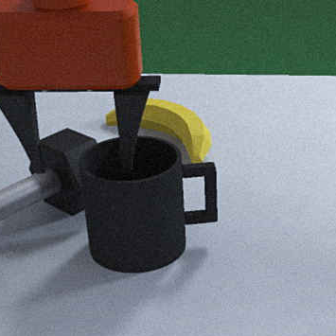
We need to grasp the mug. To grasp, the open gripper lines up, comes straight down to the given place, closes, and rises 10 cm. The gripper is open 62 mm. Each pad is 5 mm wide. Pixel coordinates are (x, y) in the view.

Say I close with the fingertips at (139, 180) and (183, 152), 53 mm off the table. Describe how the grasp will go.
It's held firmly, and lifts cleanly.
